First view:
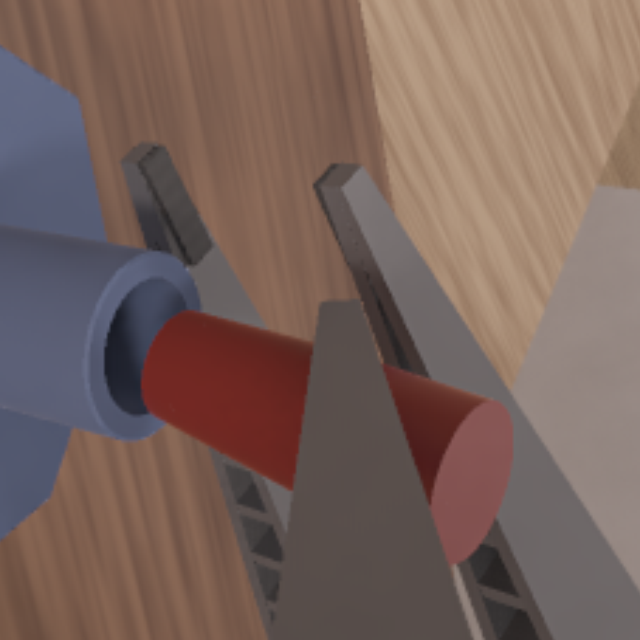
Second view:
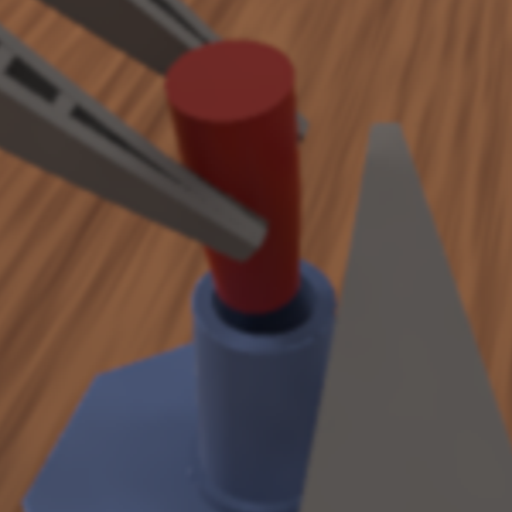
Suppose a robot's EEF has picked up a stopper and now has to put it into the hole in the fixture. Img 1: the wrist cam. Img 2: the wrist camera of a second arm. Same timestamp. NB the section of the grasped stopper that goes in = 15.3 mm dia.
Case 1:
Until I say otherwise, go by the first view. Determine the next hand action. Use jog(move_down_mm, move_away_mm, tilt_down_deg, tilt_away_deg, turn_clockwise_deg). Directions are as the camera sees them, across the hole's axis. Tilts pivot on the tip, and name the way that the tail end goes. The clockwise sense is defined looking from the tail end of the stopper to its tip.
jog(-1.2, 0.0, -7, -1, 0)
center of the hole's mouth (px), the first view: (148, 346)
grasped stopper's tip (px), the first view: (178, 364)
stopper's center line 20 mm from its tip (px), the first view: (324, 422)
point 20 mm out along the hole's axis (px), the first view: (294, 378)
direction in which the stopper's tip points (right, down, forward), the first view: [-0.77, -0.15, 0.62]
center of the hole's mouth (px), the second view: (264, 298)
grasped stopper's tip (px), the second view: (257, 279)
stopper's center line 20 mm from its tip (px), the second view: (243, 181)
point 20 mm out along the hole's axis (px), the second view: (265, 196)
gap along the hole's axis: 4.6 mm
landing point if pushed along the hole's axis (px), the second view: (257, 302)
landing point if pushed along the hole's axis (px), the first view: (146, 357)
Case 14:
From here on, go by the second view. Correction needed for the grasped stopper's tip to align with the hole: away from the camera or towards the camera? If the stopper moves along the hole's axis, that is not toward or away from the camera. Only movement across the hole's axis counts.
away
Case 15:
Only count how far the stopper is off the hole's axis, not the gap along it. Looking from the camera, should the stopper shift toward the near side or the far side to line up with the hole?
Far side
